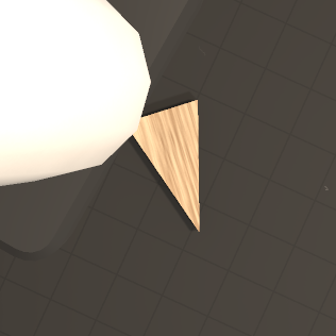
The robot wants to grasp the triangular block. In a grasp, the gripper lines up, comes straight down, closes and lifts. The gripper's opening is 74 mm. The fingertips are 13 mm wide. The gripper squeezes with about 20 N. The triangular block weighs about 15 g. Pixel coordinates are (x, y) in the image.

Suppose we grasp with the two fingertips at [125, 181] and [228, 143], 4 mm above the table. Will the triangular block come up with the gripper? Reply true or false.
true
